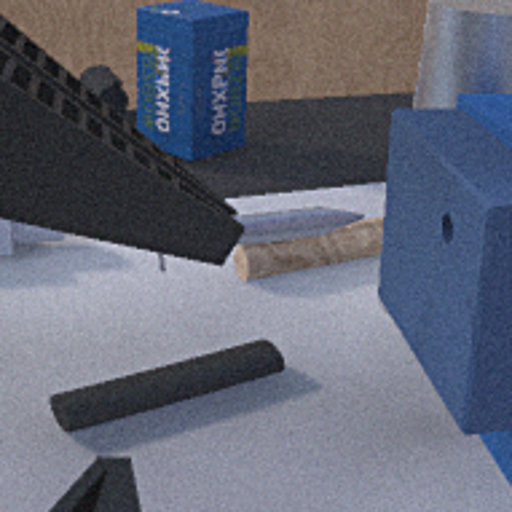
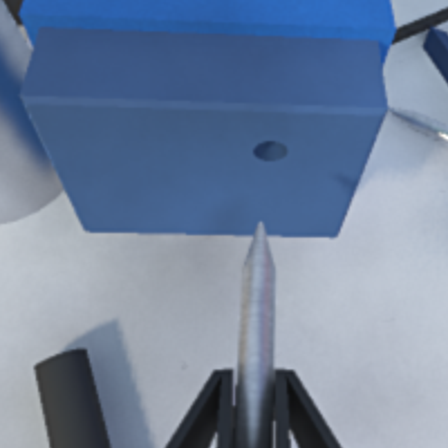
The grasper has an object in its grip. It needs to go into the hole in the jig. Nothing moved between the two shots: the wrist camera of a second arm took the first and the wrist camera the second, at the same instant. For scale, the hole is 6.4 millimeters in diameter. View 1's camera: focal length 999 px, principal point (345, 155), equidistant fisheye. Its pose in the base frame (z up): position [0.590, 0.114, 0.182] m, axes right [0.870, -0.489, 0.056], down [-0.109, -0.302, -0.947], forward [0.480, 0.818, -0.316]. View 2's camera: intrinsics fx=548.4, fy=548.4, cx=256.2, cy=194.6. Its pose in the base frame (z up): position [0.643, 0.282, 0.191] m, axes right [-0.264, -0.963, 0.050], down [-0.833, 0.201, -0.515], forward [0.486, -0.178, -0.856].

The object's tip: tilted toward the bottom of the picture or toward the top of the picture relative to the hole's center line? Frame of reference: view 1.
Up

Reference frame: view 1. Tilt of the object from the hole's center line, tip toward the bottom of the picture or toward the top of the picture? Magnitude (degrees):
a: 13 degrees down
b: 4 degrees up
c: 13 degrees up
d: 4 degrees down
b

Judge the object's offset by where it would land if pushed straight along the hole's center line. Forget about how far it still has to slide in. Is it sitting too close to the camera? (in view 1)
No

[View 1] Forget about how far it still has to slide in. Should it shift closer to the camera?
Yes
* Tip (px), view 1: (363, 216)
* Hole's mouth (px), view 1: (447, 229)
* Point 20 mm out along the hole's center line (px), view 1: (348, 233)
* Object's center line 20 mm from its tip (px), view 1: (261, 227)
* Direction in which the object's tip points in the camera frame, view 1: [0.98, -0.10, 0.19]
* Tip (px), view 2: (260, 223)
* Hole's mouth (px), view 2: (270, 151)
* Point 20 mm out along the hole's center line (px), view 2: (271, 248)
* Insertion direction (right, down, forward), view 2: [0.00, -0.86, 0.52]
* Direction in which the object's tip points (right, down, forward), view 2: [0.04, -0.90, 0.44]
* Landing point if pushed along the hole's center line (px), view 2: (260, 142)
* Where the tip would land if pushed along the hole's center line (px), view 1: (445, 212)
